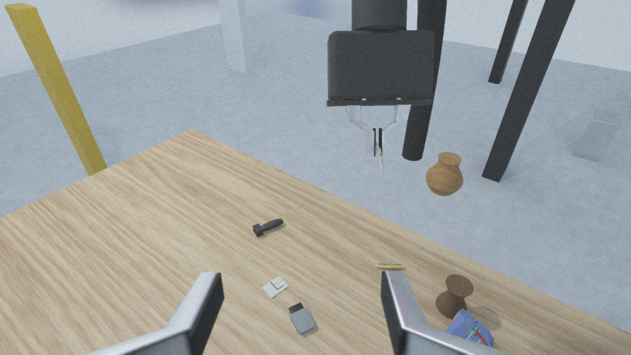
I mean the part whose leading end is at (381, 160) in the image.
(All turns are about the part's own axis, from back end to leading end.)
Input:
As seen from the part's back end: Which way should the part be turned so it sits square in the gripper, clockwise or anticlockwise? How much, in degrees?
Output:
Anticlockwise, 14°
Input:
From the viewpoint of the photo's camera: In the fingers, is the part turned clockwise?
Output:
No
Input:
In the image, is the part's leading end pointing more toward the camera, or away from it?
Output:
Toward
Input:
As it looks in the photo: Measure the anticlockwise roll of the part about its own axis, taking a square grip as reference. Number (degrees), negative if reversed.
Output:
14
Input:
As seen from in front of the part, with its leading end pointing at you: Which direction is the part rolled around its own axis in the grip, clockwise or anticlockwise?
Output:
Anticlockwise
